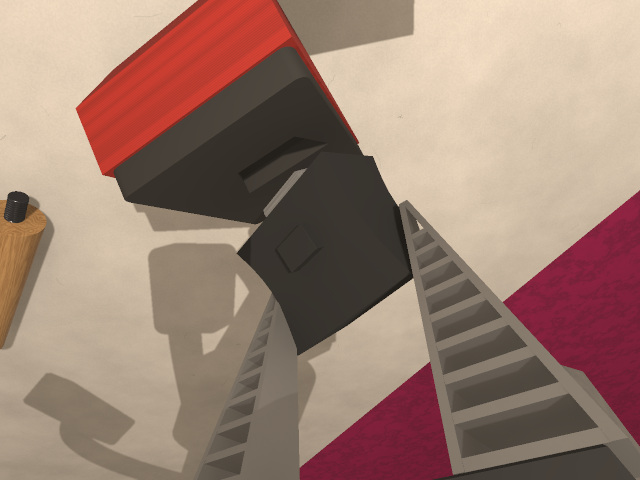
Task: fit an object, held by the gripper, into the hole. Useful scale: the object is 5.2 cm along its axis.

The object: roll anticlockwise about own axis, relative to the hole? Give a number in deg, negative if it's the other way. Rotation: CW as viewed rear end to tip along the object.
22

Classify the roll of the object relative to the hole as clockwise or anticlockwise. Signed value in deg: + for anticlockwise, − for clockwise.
22

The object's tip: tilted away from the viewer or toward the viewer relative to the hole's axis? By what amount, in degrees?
6° away

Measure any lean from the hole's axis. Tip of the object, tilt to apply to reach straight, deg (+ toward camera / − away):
6°

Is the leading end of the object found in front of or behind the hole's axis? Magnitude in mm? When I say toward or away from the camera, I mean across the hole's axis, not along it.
2.3 mm behind

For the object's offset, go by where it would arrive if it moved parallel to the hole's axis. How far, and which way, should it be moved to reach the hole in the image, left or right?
0.6 mm left

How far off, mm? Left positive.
-0.6 mm

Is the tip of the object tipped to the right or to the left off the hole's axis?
left

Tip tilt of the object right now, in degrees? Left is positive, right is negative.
+7°

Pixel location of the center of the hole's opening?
(277, 162)

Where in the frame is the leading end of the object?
(293, 190)

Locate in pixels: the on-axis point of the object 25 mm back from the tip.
(329, 242)

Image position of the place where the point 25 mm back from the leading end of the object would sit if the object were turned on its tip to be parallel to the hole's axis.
(322, 248)

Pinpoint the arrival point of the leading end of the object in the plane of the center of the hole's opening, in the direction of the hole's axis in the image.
(280, 164)
